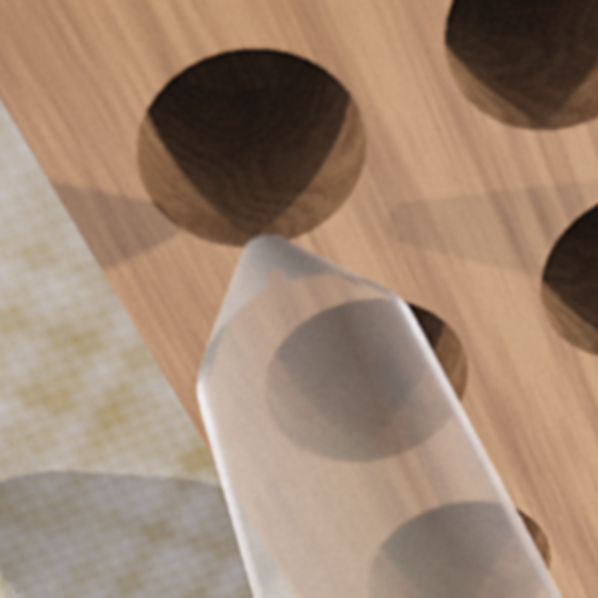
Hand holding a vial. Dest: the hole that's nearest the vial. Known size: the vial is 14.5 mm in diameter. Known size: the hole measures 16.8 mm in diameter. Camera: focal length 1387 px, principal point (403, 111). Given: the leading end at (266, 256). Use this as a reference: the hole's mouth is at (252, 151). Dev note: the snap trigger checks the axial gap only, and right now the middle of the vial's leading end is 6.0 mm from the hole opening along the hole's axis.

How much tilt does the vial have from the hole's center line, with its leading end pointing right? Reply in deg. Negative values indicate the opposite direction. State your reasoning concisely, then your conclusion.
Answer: Leading end at (266, 256)
30 mm back along its center line: (390, 567)
If it were straight, that would be at (305, 574)
The difference has a component of 85.7 px right
At about 19.0 px/mm, that's 85.7 / 19.0 = 4.5 mm
Its rear end leans asin(4.5 / 30) = 9° that way, so its leading end points left
=> -9
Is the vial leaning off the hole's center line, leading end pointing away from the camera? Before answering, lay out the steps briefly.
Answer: If it were straight, the vial would be seen about 34° from end-on
It's seen about 36° from end-on
Its rear end leans 36 - 34 = 2° away from the camera, so its leading end points towards the camera
=> no
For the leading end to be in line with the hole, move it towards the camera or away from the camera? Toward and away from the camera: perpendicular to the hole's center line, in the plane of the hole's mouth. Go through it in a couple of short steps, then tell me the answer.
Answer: Leading end at (266, 256), hole at (252, 151)
Gap along the axis ≈ 6.0 mm
Pushed straight in, it lands at (260, 211)
Its miss has a component of 61.1 px away from the camera
Scale that way ≈ 11.59 px/mm
Offset = 61.1 / 11.59 = 5.3 mm
=> towards
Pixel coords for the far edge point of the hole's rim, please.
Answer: (264, 246)
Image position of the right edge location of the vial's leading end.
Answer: (290, 250)
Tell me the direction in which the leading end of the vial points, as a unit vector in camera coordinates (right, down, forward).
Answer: [-0.30, -0.46, 0.83]
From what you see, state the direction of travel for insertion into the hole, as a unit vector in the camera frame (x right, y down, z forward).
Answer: [-0.16, -0.46, 0.87]
